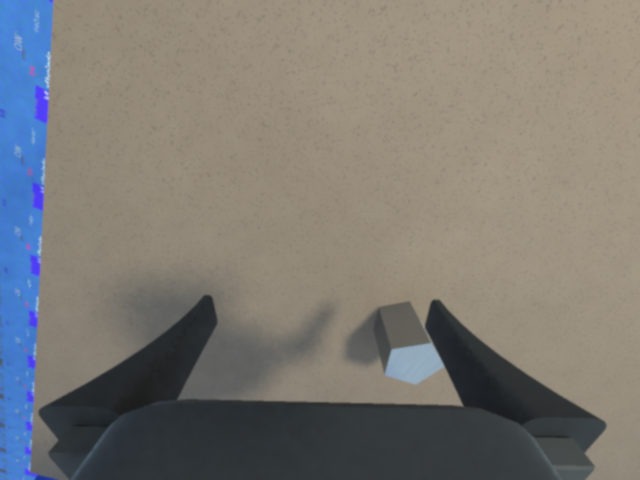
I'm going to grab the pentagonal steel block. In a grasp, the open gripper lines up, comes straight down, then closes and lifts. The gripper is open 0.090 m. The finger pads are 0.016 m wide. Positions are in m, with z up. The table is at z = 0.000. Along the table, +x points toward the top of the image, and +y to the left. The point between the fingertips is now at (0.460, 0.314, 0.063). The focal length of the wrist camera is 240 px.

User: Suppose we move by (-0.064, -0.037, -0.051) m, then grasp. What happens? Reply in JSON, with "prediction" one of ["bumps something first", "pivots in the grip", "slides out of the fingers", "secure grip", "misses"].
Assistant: {"prediction": "secure grip"}

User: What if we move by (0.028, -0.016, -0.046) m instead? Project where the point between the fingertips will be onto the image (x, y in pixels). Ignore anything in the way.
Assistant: (350, 213)

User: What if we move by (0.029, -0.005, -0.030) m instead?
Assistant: (332, 221)
